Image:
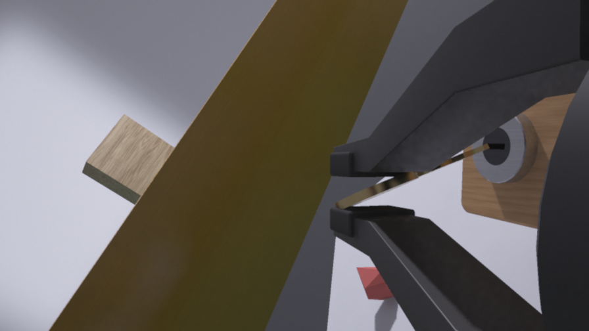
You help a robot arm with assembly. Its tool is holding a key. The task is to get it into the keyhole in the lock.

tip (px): (486, 146)
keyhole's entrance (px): (495, 146)
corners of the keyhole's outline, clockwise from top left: (487, 143), (504, 143), (504, 149), (487, 149)
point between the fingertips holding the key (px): (360, 190)
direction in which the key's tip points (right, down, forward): [0.90, -0.33, 0.28]
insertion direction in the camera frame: [0.95, -0.01, 0.31]
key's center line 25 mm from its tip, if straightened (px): (425, 146)
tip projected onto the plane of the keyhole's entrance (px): (513, 147)
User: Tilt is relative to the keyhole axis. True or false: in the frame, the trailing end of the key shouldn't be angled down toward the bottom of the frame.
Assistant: True
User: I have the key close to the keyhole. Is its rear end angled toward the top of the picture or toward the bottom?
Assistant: Bottom
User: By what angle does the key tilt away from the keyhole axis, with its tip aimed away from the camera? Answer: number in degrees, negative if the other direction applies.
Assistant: 0
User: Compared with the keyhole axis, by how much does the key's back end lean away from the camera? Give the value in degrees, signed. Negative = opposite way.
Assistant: 0
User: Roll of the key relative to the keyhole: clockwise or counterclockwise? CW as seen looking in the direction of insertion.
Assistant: counterclockwise
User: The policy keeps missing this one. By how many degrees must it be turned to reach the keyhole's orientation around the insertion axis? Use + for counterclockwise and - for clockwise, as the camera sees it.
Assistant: -18°
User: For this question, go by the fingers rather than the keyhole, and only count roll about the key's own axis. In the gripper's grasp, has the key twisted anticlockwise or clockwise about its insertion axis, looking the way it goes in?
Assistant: Anticlockwise
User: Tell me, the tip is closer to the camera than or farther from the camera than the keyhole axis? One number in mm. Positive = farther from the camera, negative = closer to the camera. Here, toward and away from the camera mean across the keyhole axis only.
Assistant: -9
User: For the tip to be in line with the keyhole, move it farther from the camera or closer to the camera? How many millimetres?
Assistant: 9 mm farther
